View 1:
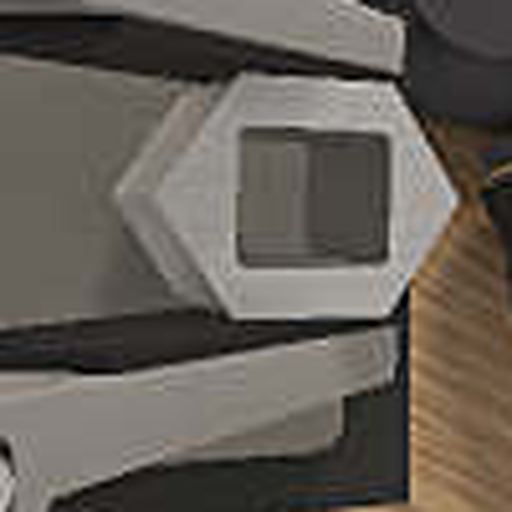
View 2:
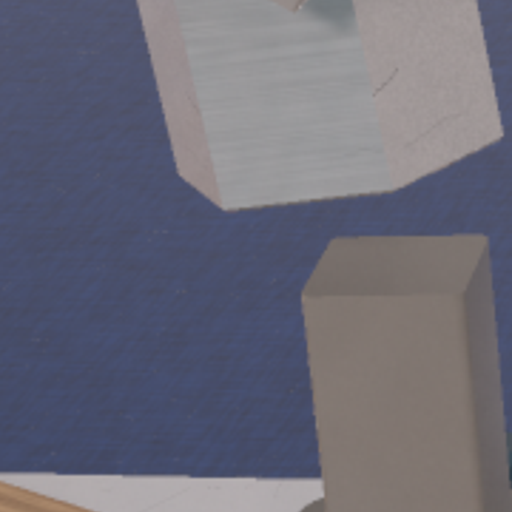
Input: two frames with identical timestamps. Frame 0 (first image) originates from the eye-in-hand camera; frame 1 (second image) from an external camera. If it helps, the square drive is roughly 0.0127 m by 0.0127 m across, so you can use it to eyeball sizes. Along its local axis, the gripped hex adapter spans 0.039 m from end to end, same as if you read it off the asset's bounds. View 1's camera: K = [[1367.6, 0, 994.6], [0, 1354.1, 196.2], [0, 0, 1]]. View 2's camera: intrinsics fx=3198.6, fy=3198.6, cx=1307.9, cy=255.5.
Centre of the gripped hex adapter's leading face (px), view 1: (243,196)
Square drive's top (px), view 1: (201,176)
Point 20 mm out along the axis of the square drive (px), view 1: (204,166)
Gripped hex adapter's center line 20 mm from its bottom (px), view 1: (276,197)
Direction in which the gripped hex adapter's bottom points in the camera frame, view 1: [-0.61, 0.00, 0.79]
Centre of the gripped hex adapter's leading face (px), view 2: (342,158)
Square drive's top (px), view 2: (396,265)
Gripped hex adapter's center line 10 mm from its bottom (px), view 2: (315,39)
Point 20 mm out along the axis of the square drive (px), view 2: (372,27)
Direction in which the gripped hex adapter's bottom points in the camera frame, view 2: [0.11, 0.94, 0.34]
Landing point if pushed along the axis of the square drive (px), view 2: (352,253)
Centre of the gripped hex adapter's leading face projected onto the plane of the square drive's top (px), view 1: (240,199)
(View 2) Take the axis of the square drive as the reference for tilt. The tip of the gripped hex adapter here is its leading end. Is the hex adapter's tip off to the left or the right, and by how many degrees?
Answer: The right, 6°
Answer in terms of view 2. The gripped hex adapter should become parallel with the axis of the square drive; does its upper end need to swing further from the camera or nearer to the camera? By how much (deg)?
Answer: Nearer, 4°
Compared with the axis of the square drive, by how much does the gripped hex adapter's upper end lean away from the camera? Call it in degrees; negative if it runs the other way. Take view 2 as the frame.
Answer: 4
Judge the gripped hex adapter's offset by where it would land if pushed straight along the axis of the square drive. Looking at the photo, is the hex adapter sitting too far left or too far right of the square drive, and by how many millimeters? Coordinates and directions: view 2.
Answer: Too far left, 3.3 mm
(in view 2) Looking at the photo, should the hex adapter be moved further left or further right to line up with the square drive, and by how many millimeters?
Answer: Further right, 3.3 mm
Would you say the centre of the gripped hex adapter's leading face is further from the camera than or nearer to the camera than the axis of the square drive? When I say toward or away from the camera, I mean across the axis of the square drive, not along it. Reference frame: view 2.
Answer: Further
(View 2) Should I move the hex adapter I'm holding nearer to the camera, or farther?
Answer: I should move it nearer.
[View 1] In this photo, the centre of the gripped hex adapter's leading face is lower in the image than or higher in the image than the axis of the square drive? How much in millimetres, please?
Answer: Lower, 2.7 mm
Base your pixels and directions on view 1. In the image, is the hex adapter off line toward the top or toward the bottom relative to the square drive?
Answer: Toward the bottom
